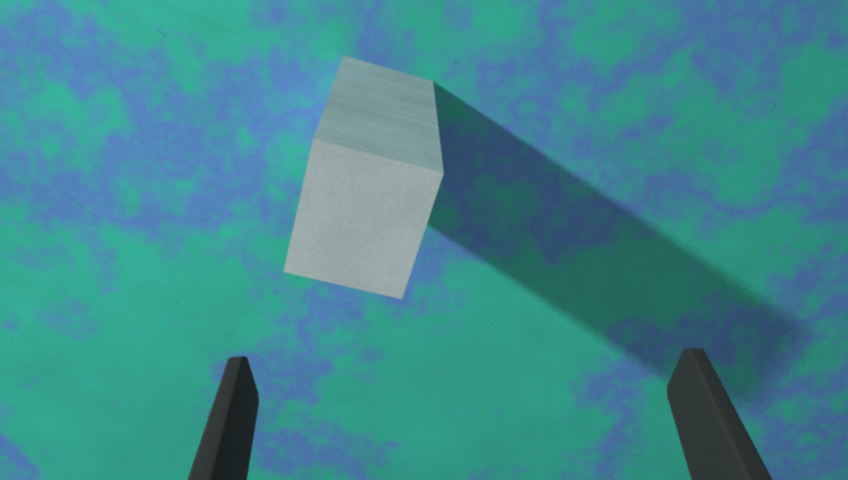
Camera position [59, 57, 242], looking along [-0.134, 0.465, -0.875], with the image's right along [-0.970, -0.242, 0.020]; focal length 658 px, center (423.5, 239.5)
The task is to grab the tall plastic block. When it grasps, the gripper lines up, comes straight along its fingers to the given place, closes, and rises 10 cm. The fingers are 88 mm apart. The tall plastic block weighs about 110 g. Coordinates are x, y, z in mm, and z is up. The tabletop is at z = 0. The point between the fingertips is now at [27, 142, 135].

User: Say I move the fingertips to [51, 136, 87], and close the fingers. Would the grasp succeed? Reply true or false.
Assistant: false

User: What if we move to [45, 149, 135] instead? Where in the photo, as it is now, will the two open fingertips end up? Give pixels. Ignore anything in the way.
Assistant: [164, 387] and [583, 379]

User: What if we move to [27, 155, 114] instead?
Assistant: [264, 361] and [623, 354]
